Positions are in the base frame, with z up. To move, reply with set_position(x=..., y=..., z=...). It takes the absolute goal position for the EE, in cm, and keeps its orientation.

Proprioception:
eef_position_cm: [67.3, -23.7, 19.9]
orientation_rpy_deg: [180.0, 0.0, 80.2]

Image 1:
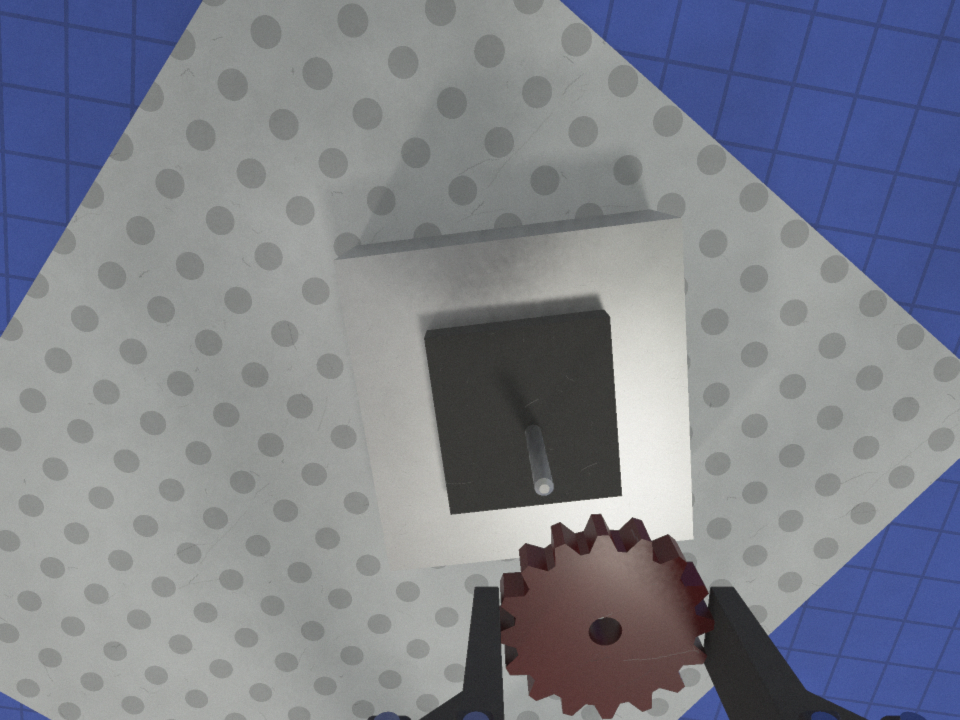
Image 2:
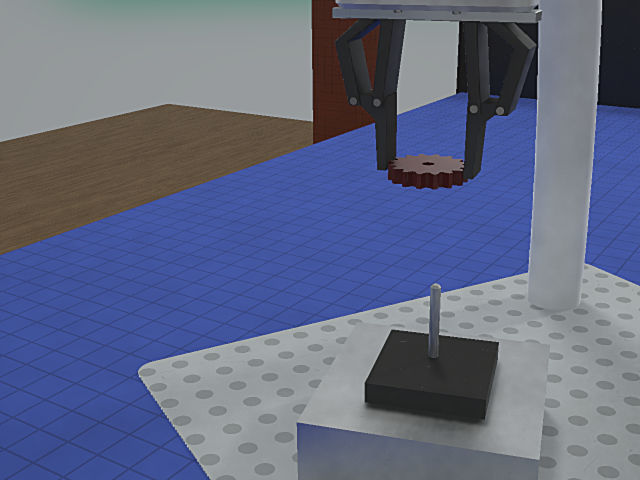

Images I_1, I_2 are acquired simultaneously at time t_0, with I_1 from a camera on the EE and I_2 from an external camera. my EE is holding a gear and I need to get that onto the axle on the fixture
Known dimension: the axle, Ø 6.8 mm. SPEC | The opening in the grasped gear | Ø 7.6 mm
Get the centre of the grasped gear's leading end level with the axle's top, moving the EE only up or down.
set_position(x=67.3, y=-23.7, z=12.7)
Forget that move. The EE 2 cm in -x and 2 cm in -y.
set_position(x=65.3, y=-25.7, z=19.9)
